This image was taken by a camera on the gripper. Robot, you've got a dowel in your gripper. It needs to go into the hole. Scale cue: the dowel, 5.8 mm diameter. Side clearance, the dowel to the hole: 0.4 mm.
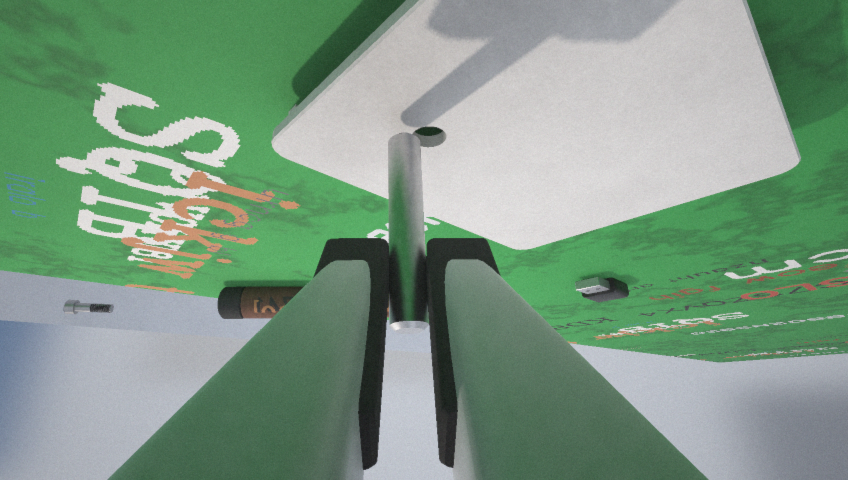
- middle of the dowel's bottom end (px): (404, 140)
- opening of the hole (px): (428, 137)
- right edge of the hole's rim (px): (446, 137)
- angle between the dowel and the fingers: 38.0 degrees
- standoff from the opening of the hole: 2.8 mm
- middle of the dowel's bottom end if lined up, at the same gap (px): (429, 149)
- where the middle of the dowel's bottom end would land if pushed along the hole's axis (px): (404, 127)
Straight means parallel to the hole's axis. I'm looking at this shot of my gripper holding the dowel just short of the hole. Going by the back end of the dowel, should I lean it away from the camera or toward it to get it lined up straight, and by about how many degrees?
Away from the camera, 3.1°
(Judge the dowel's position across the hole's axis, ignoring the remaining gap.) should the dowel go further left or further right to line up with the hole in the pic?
further right
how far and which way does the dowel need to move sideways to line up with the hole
4.6 mm right
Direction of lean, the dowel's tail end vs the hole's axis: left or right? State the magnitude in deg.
right, 1.4 degrees
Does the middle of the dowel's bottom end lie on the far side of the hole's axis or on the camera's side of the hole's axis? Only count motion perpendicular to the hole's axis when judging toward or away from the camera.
camera's side
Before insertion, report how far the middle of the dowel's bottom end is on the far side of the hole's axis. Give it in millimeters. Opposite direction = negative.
-3.1
